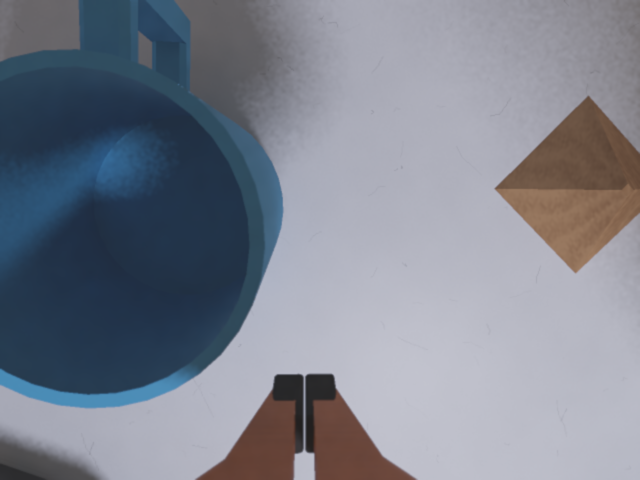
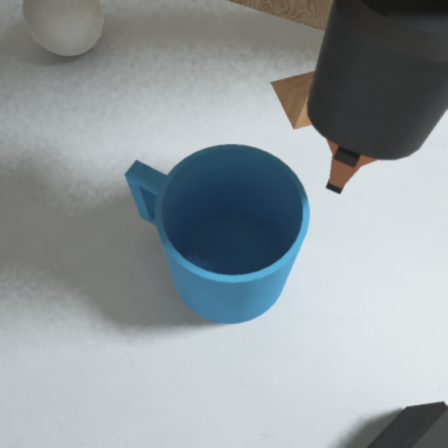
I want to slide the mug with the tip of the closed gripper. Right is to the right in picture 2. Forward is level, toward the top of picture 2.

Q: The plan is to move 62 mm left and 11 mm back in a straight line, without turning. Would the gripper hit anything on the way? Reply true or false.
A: true
